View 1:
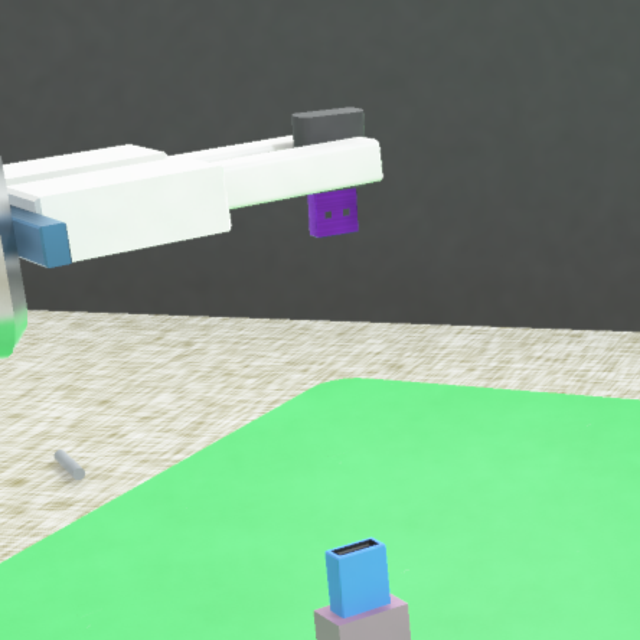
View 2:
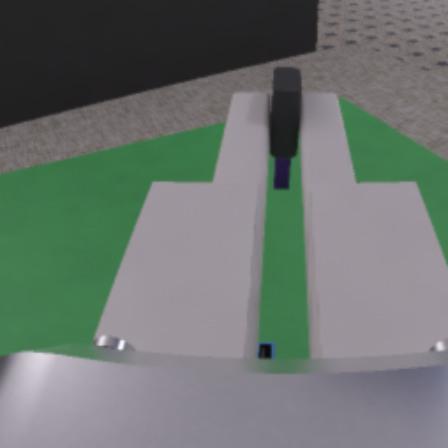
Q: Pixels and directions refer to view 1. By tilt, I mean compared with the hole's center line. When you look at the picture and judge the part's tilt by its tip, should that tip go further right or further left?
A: The tip should go further right.

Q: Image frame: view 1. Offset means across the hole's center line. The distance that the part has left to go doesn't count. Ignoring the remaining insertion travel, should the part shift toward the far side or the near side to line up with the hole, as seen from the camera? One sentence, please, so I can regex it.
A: It should shift toward the far side.

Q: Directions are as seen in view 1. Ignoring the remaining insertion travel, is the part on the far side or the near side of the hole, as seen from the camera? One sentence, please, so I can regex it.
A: It is on the near side.

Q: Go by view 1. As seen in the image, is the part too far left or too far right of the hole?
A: Too far right

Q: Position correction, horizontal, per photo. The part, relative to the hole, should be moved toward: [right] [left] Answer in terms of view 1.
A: Left
